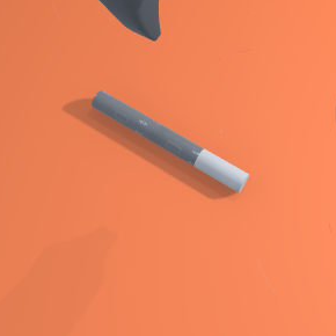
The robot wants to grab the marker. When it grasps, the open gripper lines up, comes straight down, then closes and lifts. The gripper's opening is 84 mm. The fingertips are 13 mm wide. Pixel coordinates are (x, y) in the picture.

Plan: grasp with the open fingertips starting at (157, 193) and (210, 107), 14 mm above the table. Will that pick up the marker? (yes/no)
no
